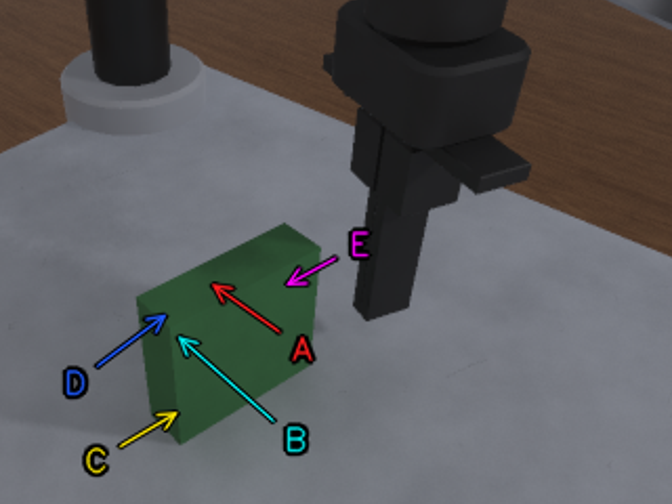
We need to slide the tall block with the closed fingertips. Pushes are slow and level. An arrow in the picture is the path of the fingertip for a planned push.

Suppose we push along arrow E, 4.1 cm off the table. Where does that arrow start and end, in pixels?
From [335, 258] to [288, 284]

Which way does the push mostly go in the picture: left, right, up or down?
left

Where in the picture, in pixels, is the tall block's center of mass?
[232, 335]

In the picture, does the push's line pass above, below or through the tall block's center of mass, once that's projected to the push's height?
Through it

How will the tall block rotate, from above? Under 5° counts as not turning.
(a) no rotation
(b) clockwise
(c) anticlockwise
a
